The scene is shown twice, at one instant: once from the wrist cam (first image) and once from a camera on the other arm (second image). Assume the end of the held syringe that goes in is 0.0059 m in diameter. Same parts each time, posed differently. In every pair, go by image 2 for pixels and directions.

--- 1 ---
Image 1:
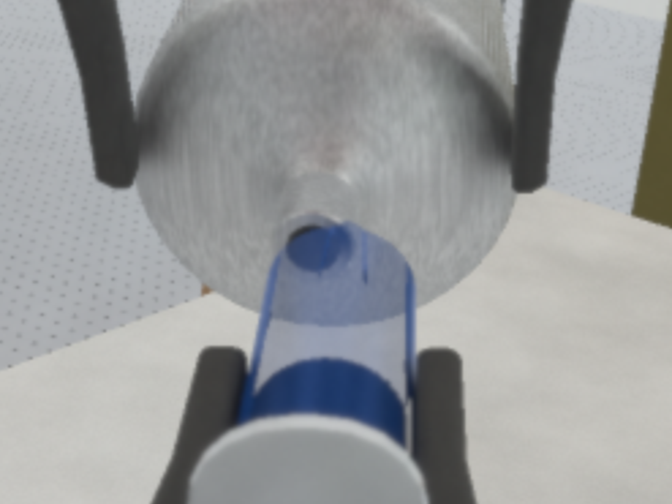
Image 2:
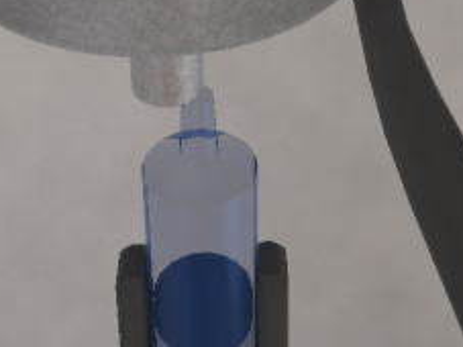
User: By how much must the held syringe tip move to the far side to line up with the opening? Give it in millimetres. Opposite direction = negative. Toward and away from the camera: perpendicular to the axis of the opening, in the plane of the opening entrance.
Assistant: +2.0

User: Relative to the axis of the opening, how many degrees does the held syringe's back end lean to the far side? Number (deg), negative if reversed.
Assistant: 0

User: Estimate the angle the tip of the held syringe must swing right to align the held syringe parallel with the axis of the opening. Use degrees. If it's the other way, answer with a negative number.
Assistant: 0
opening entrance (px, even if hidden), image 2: [168, 86]

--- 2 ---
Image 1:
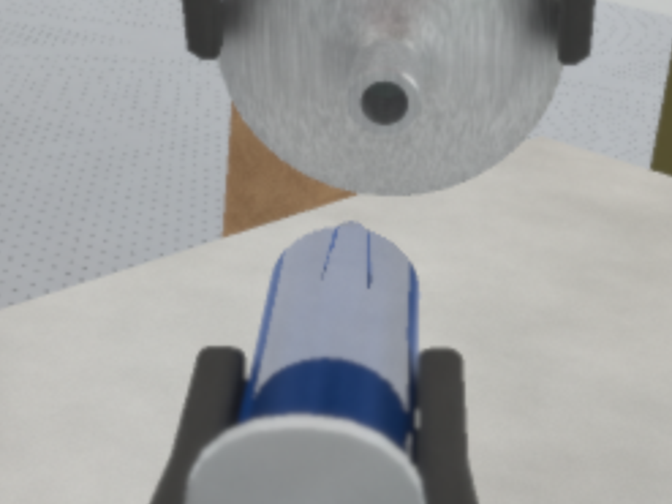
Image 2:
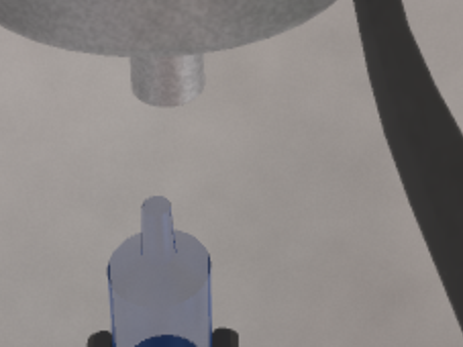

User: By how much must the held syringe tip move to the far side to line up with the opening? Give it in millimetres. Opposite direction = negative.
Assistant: -6.5

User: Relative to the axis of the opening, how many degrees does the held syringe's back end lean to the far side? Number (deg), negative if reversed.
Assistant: 0

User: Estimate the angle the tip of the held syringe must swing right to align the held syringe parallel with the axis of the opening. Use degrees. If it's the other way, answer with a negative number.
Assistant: 0
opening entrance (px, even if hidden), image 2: [168, 86]

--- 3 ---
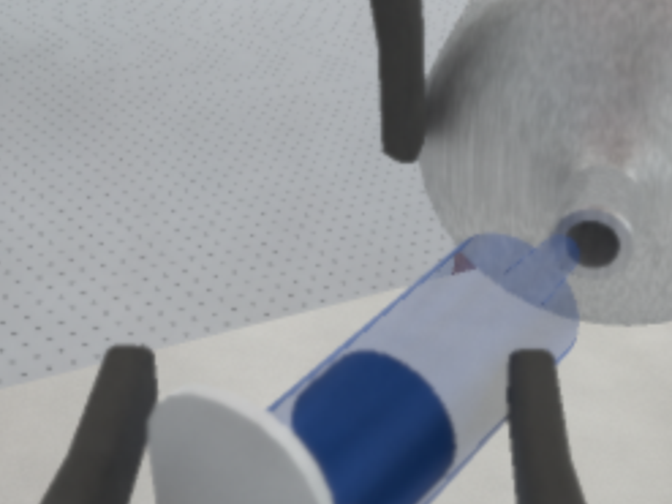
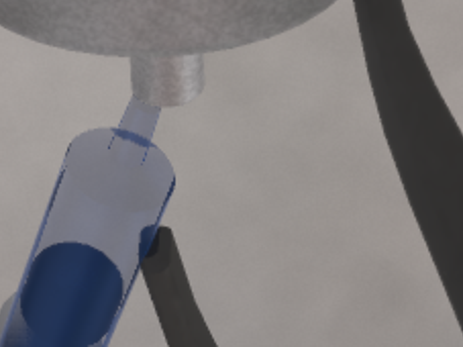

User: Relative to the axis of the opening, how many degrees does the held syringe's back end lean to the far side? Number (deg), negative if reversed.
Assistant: +3

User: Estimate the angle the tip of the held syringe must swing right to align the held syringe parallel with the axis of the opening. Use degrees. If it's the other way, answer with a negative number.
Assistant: -20
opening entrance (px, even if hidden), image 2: [168, 86]

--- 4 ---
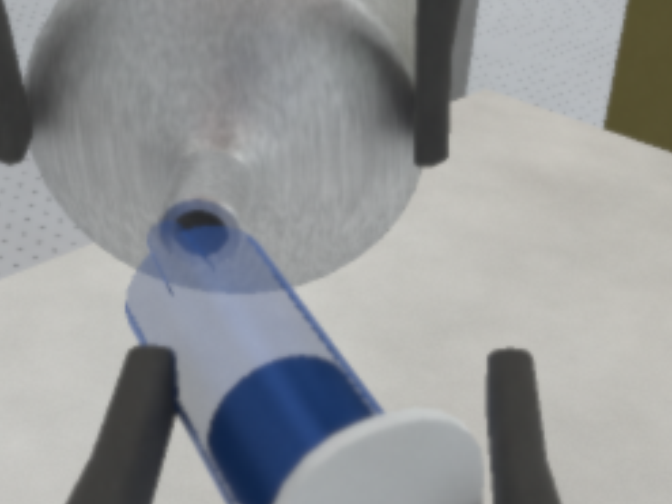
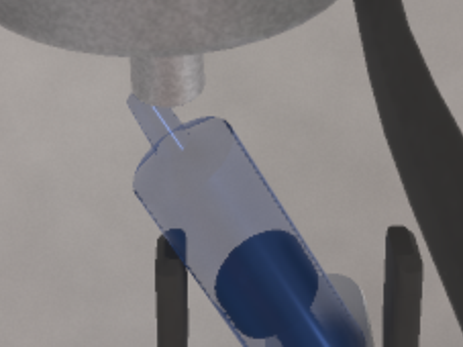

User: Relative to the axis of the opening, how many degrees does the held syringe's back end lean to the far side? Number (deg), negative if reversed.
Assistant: -4

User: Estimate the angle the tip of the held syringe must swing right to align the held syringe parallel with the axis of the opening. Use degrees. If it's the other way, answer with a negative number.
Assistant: +27
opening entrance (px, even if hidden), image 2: [168, 86]

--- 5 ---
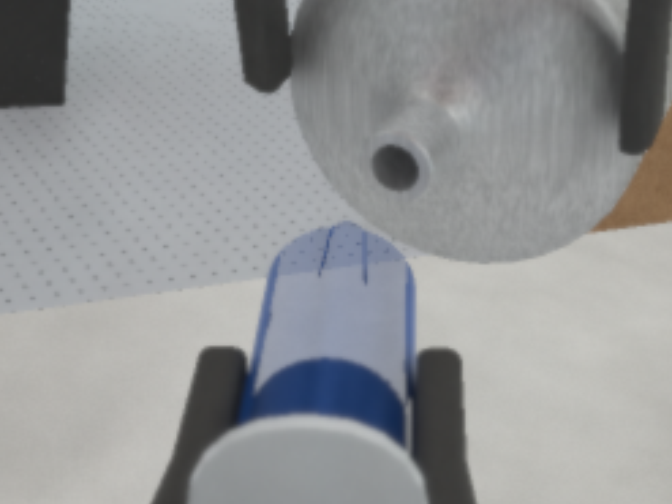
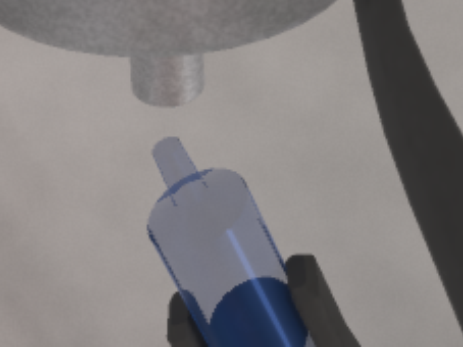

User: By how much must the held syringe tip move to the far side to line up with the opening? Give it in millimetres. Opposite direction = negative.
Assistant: -3.5

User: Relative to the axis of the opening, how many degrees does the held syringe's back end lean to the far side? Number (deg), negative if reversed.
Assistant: -2

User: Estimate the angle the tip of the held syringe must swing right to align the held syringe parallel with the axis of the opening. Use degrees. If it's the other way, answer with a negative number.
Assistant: +21
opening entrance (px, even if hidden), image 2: [168, 86]

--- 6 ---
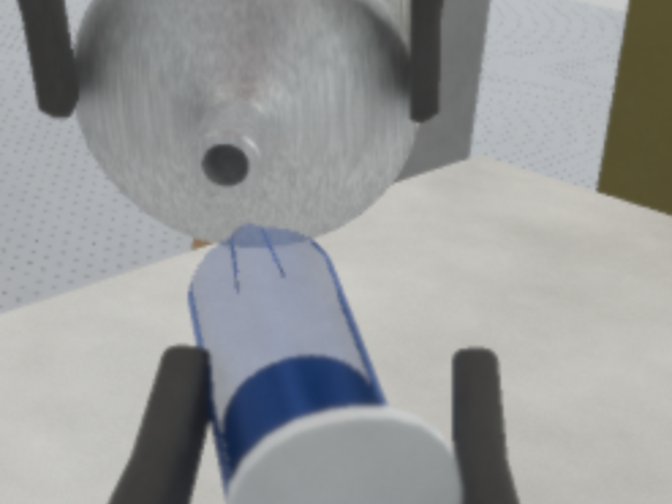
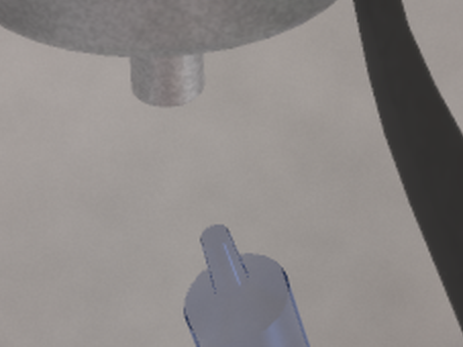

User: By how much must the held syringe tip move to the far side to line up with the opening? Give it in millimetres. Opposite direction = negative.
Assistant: +2.7

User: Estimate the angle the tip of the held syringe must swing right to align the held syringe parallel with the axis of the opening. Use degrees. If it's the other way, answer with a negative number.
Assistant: +15
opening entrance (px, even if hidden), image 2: [168, 86]
